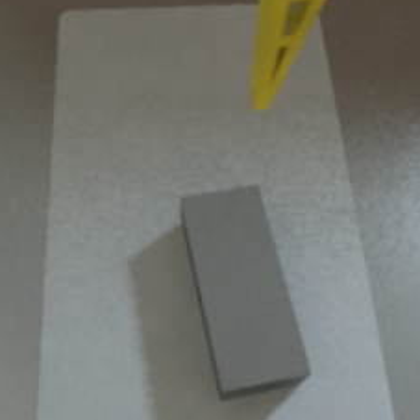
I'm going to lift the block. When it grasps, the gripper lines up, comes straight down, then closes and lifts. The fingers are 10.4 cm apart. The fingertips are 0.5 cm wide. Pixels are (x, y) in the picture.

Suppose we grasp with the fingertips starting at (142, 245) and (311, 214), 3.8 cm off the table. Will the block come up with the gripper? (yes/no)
no
